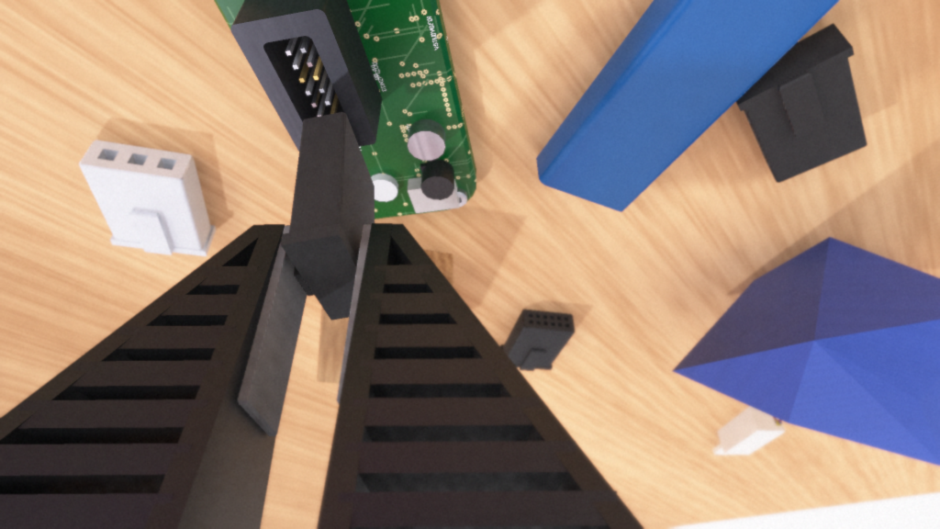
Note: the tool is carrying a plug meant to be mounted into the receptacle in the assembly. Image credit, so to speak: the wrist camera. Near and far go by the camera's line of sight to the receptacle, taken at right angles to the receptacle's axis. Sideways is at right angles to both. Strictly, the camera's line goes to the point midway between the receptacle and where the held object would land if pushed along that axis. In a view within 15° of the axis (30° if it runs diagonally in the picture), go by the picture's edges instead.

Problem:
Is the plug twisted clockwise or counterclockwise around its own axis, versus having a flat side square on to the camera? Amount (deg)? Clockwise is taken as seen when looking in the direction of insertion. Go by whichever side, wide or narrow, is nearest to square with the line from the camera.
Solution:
counterclockwise, 20.9 degrees
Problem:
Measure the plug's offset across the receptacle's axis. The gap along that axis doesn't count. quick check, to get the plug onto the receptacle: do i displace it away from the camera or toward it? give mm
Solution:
toward the camera, 9.0 mm
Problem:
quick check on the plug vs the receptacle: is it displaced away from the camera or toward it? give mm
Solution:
away from the camera, 9.0 mm
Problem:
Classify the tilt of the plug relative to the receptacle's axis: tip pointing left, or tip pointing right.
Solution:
left
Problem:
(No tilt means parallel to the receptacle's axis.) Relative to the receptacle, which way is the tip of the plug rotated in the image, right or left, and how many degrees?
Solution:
Left, 5.4 degrees
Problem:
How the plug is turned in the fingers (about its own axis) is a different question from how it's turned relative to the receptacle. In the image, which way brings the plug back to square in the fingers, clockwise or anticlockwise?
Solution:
clockwise
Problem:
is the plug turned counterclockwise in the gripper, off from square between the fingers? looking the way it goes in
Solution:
yes
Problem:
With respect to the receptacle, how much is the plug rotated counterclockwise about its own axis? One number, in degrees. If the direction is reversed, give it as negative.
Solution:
-2.1
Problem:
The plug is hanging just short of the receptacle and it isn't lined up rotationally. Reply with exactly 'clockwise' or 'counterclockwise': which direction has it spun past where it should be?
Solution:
clockwise
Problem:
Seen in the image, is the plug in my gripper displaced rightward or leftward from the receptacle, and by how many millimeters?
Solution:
Rightward, 7.5 mm
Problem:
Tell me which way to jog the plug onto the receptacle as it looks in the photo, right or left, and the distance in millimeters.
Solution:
Left, 7.5 millimeters
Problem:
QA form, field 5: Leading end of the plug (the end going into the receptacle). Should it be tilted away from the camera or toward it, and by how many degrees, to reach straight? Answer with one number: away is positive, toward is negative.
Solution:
-3.4°
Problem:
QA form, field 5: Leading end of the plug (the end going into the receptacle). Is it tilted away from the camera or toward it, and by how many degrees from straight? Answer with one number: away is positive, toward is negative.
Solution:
3.4°
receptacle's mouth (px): (310, 90)
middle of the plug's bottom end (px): (341, 155)
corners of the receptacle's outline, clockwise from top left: (261, 43), (310, 34), (352, 131), (310, 137)
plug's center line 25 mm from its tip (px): (335, 263)
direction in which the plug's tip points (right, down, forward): [-0.11, -0.79, 0.61]
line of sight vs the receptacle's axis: 37.6 degrees
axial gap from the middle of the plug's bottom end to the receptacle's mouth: 3.3 mm
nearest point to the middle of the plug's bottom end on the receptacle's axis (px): (306, 103)
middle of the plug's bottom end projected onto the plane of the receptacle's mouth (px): (343, 143)
